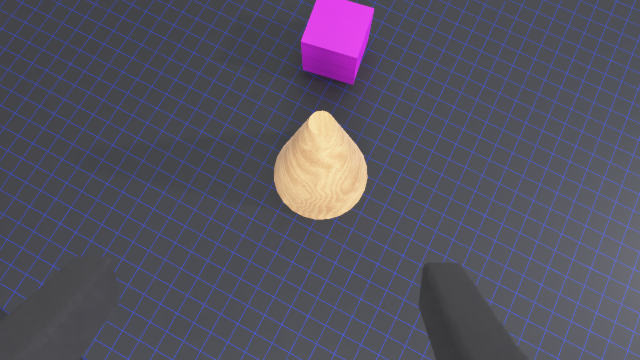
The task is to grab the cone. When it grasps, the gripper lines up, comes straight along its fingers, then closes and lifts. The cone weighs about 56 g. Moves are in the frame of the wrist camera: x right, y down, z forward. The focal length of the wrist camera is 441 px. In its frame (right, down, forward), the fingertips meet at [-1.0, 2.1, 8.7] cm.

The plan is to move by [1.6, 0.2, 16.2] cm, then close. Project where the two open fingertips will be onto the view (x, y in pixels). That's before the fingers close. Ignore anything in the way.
[277, 219] and [383, 220]

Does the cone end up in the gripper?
No

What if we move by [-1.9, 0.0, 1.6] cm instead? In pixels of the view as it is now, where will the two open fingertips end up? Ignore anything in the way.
[65, 266] and [323, 270]
